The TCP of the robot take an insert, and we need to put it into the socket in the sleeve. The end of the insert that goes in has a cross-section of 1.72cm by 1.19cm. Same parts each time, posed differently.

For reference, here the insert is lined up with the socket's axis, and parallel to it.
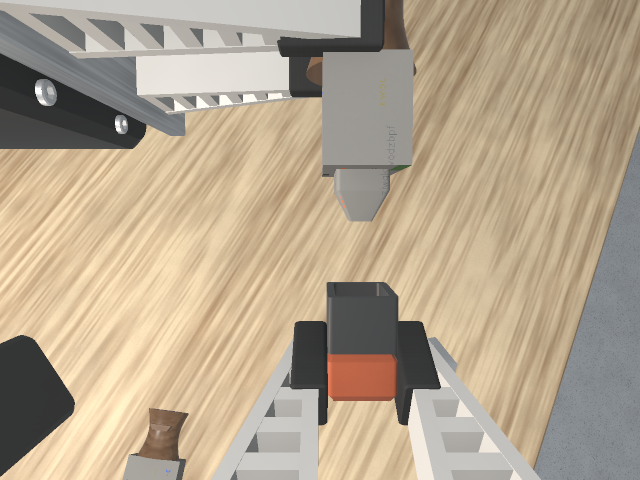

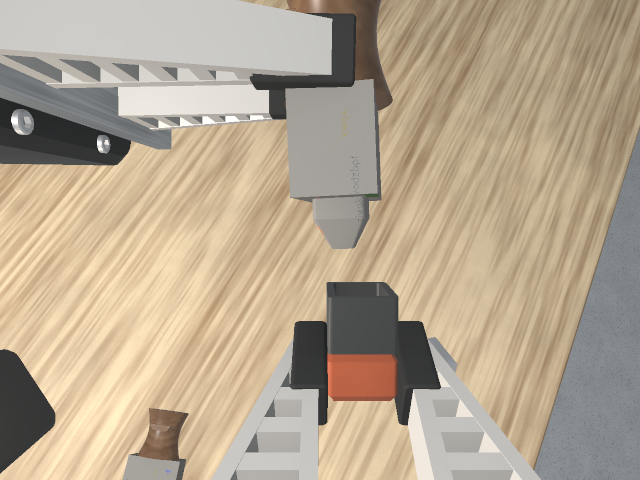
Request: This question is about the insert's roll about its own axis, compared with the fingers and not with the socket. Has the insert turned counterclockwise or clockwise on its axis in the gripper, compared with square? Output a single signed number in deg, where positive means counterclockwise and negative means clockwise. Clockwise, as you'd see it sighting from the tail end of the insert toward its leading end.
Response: -9.0
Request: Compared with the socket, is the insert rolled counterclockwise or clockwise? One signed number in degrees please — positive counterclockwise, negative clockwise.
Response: -9.0
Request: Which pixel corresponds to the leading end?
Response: x=344, y=247
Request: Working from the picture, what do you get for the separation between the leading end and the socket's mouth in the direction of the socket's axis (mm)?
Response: 9.9

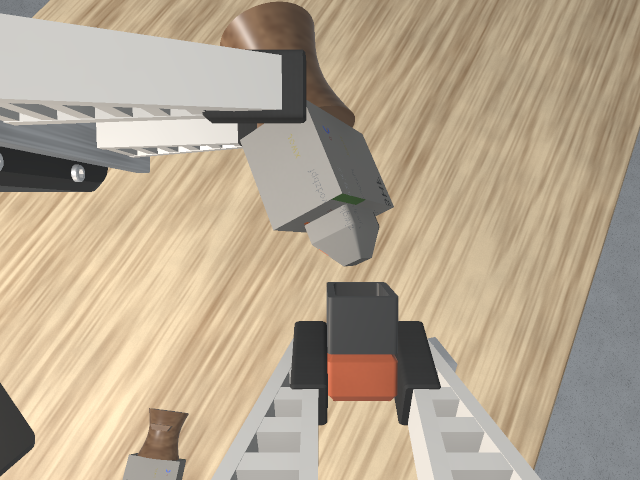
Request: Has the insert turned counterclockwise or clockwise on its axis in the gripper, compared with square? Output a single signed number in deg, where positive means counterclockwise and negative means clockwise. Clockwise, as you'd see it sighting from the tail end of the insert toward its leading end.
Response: -23.2
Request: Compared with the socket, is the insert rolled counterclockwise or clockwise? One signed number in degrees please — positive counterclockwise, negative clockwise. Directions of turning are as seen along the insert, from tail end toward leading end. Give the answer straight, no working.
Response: -26.1
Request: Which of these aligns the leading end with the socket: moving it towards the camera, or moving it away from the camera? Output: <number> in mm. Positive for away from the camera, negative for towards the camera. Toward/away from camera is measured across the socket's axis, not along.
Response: 1.8
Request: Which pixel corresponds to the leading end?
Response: x=358, y=262
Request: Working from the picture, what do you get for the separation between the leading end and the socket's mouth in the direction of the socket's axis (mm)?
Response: 6.8

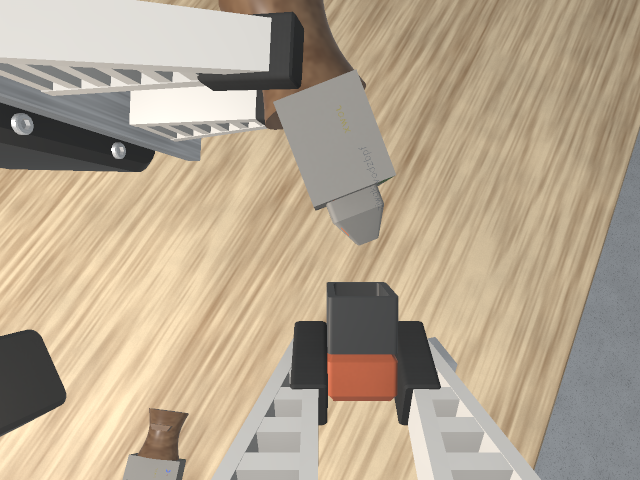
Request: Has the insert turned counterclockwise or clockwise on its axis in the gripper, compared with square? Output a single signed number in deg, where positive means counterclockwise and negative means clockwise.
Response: 11.8
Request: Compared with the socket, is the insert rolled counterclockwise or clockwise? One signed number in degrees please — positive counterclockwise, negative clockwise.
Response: 0.2
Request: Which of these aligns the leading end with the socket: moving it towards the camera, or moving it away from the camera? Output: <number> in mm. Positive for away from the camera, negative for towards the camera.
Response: -0.3
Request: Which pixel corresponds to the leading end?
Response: x=367, y=241
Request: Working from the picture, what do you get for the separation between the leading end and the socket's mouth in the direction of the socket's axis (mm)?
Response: 11.5

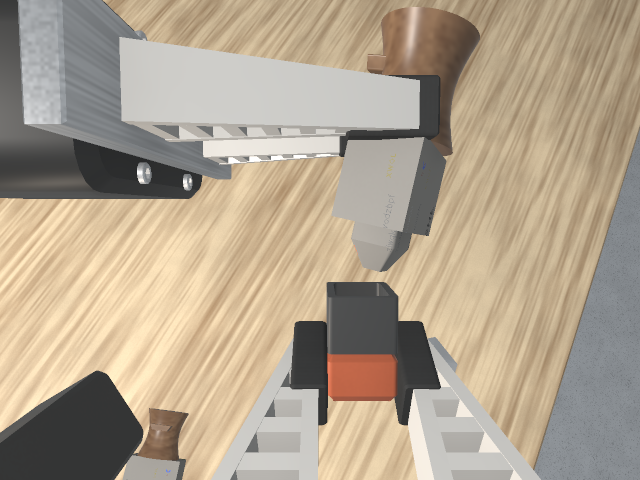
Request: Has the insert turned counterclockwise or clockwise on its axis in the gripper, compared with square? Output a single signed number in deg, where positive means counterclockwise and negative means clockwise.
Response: -24.0
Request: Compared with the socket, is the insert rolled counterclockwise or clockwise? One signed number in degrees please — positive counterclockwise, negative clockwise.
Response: -24.0
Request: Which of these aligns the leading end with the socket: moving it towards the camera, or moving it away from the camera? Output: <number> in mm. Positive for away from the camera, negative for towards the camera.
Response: -13.8
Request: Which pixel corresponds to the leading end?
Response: x=375, y=269
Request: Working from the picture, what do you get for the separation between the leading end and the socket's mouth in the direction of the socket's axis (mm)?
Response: 3.0
